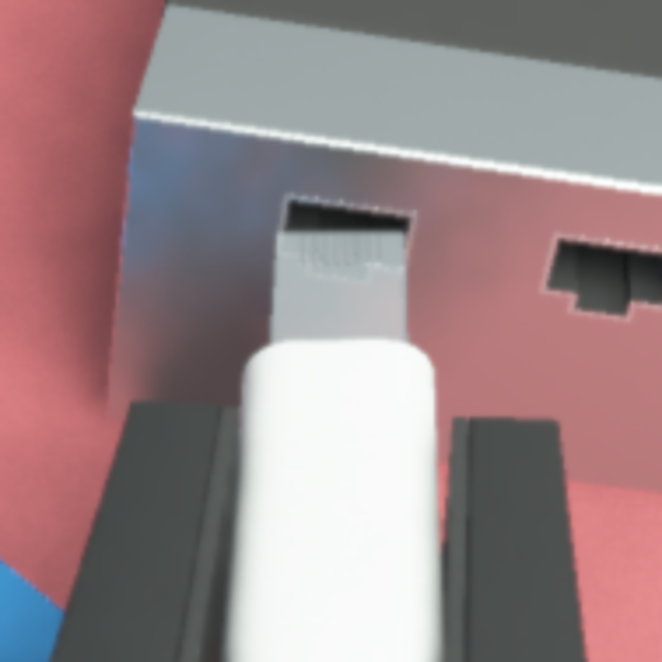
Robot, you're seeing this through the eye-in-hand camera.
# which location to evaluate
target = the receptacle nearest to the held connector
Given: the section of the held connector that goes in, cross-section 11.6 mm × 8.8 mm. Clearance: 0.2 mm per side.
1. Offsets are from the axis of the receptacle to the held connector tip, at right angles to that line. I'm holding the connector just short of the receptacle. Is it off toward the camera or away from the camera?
It's off toward the camera.

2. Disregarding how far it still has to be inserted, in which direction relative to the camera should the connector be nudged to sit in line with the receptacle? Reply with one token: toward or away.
away

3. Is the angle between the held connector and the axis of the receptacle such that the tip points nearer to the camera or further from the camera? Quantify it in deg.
Further, 1 degree

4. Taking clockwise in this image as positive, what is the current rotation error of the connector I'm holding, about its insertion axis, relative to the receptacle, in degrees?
-6°

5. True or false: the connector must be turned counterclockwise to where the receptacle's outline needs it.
False

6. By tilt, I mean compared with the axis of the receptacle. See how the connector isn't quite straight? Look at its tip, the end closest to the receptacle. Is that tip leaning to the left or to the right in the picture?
Left

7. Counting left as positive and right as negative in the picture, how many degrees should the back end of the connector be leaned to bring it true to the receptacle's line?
5°

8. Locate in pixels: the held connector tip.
(340, 258)

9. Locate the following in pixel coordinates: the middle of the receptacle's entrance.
(345, 234)

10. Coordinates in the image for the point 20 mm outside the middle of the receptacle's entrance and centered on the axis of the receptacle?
(322, 402)

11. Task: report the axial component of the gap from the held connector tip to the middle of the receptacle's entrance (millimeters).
7.9 mm

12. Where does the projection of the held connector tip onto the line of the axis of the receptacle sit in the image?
(337, 296)

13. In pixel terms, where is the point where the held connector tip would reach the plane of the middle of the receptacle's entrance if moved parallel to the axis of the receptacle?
(348, 197)
